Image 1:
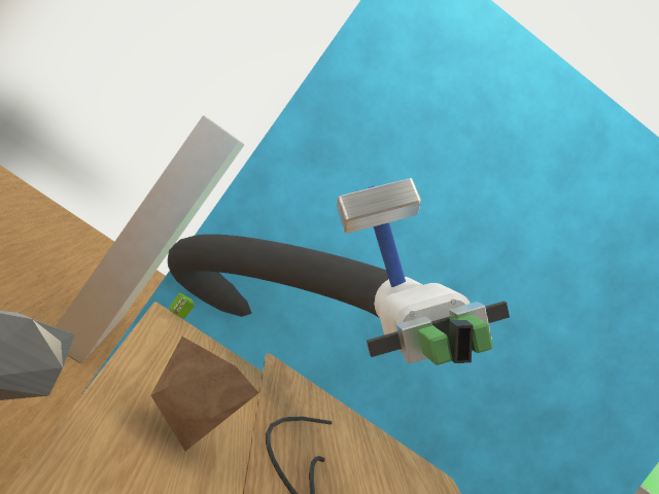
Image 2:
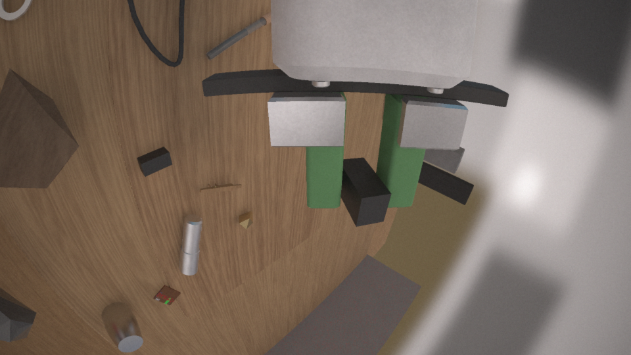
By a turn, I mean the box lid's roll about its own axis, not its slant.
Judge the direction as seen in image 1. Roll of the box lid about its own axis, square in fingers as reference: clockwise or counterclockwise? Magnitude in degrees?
14 degrees clockwise
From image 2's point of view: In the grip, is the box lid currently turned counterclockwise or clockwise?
Counterclockwise
